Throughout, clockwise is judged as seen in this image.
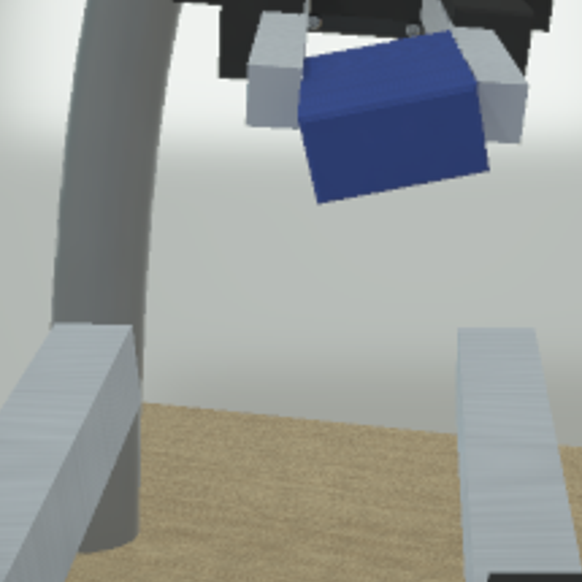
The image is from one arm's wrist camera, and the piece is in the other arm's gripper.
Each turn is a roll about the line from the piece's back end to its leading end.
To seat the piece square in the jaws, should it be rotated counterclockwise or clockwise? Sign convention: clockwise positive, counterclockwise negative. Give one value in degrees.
15
